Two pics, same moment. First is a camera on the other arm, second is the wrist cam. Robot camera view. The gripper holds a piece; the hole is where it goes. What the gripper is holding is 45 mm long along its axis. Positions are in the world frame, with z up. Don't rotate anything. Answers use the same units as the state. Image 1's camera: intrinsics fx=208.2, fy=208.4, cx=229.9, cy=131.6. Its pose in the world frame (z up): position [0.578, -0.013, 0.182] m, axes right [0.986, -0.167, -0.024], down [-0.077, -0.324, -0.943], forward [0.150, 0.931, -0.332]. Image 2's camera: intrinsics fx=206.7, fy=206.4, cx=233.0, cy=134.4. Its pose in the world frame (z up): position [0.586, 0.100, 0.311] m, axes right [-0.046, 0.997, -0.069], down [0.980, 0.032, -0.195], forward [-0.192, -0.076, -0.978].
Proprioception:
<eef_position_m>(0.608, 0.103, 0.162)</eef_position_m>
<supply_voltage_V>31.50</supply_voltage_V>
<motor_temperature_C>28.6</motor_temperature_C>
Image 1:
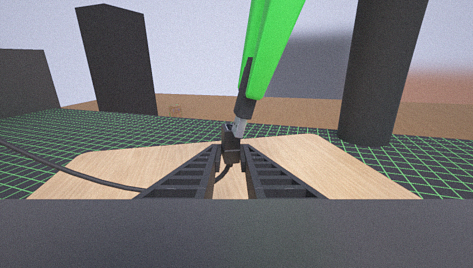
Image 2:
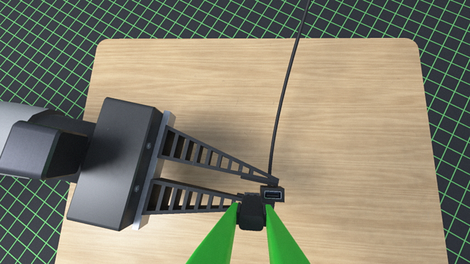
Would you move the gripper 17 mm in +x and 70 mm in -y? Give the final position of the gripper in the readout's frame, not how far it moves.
(0.625, 0.033, 0.162)
